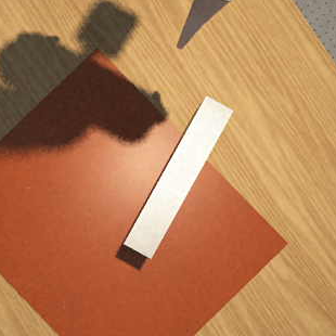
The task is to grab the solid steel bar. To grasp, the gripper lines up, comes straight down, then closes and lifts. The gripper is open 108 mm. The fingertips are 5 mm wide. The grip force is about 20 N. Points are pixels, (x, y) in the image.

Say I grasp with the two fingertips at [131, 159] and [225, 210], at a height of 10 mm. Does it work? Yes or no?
Yes
